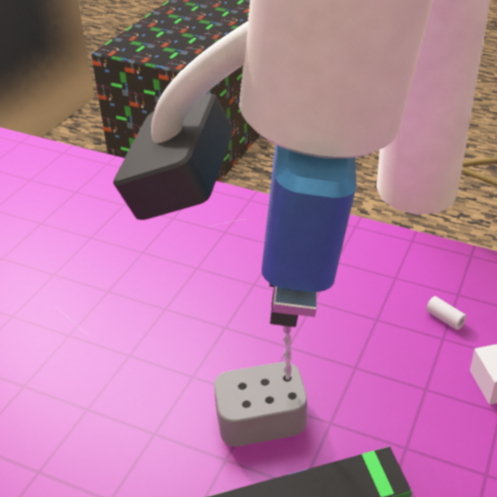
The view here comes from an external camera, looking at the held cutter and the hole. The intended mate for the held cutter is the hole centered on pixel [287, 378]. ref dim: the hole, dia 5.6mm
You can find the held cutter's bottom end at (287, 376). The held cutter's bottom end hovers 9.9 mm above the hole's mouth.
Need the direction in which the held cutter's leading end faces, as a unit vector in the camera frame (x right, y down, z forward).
[-0.01, 0.80, 0.60]

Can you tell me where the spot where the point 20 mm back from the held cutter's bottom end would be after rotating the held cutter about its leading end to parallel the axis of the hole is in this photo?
(287, 353)

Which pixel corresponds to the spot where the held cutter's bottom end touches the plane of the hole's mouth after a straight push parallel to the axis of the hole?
(287, 387)

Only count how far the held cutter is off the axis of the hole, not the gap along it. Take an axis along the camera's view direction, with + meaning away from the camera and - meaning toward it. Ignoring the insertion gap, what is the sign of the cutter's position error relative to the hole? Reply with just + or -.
-
